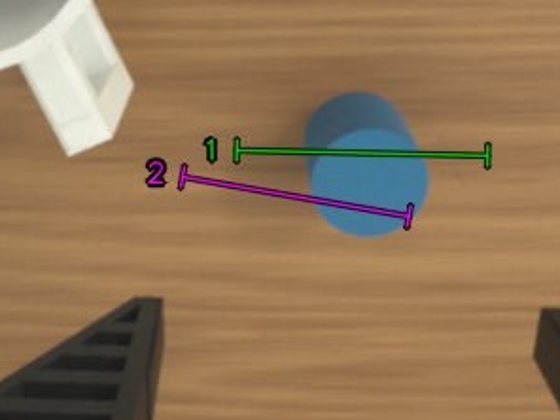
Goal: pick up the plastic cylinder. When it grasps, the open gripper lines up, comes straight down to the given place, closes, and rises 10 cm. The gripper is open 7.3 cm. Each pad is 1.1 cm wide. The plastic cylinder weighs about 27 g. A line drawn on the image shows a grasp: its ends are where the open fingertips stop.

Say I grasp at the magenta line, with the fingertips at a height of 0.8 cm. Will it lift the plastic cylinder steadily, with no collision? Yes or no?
No
